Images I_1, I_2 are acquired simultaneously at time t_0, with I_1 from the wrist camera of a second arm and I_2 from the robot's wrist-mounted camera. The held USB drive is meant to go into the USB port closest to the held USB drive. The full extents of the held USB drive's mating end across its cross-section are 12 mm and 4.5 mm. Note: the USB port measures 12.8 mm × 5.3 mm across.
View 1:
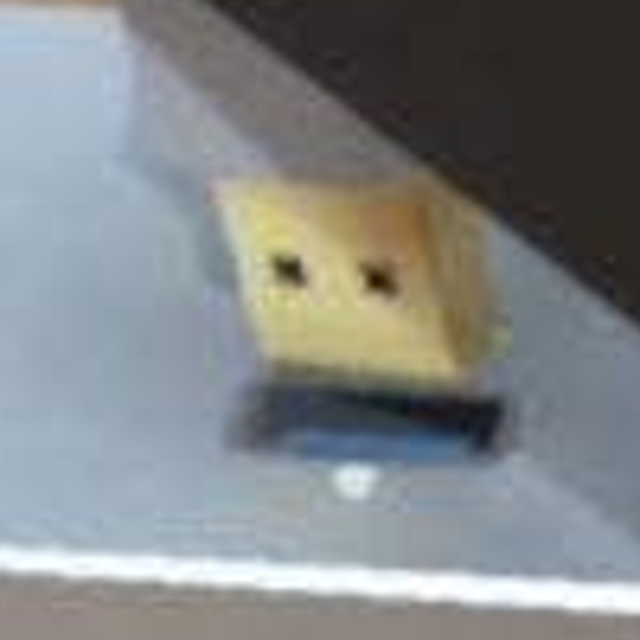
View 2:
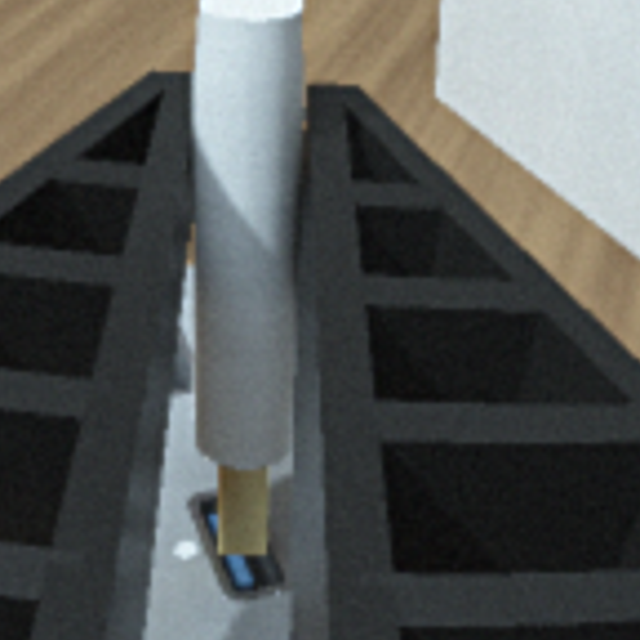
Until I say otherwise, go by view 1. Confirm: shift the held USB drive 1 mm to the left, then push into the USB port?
No. Swing the held USB drive's tail end 10 degrees to the right and 4 degrees toward the viewer, pivoting on its tip. Twist it 20 degrees anticlockwise, as seen from its tail end. Then make that move, and guide it straight in.

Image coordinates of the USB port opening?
(375, 421)

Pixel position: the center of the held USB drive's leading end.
(384, 347)

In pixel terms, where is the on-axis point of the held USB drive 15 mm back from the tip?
(311, 87)

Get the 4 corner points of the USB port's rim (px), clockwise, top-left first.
(260, 384), (508, 398), (491, 459), (240, 444)

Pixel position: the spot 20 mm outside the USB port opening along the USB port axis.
(351, 80)

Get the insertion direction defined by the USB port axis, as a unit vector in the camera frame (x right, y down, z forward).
[0.04, 0.78, 0.62]

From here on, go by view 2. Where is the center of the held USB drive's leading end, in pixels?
(244, 517)

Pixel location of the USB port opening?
(239, 541)

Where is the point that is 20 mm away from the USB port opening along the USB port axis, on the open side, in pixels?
(249, 398)

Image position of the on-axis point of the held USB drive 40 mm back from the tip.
(249, 130)

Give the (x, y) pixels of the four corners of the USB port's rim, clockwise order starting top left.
(195, 501), (244, 491), (287, 583), (234, 594)

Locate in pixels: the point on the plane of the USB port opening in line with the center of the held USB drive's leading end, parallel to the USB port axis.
(242, 546)

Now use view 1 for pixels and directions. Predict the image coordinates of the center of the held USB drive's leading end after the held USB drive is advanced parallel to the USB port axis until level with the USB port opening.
(389, 421)

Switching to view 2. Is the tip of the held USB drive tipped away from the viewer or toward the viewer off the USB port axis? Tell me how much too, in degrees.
toward, 10 degrees
